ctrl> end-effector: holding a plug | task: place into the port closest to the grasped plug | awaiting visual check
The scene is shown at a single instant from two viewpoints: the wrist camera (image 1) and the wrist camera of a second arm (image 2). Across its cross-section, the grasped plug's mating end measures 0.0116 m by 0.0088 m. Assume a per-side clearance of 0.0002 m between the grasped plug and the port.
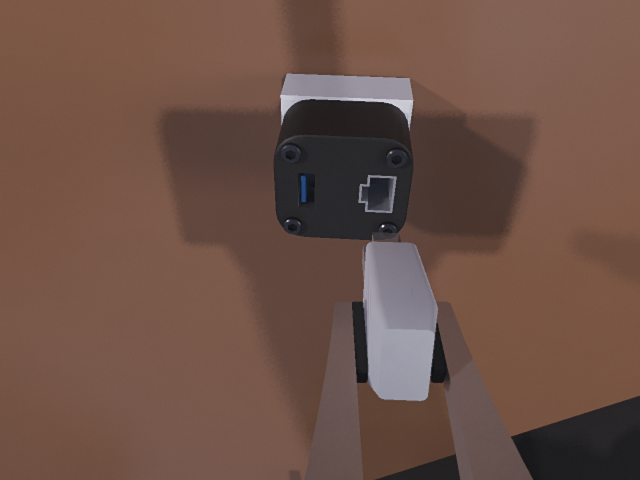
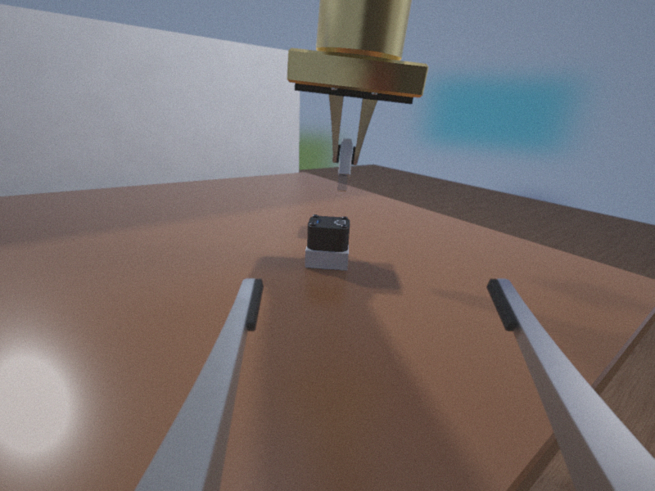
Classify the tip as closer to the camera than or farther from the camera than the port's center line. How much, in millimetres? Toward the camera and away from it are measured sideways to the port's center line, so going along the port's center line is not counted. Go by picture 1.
3.3 mm closer
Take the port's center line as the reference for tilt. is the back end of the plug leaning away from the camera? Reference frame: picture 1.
no
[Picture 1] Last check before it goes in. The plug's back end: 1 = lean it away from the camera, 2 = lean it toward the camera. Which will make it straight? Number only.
1
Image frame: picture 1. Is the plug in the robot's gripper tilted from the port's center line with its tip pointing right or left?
left
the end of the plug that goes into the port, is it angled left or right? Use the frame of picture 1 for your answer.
left
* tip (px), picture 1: (384, 253)
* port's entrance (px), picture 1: (380, 194)
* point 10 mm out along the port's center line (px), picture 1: (381, 213)
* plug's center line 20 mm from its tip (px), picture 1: (390, 288)
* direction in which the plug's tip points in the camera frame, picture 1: [0.04, -0.36, 0.93]
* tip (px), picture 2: (342, 191)
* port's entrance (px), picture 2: (341, 222)
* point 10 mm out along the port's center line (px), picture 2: (341, 213)
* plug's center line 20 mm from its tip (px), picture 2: (344, 170)
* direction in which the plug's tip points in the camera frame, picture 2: [-0.08, 1.00, 0.05]
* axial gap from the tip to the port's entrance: 31.5 mm
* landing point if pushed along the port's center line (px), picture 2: (341, 221)
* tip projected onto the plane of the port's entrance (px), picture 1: (380, 185)
